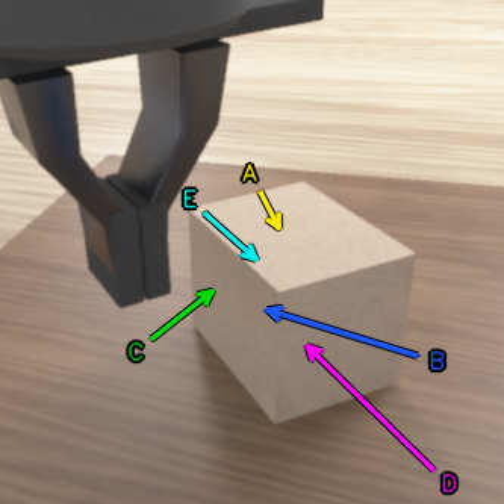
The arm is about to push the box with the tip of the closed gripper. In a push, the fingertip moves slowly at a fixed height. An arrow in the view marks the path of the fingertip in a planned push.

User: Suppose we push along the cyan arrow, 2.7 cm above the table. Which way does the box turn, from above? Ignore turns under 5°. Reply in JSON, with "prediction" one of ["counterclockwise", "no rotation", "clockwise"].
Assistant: {"prediction": "no rotation"}
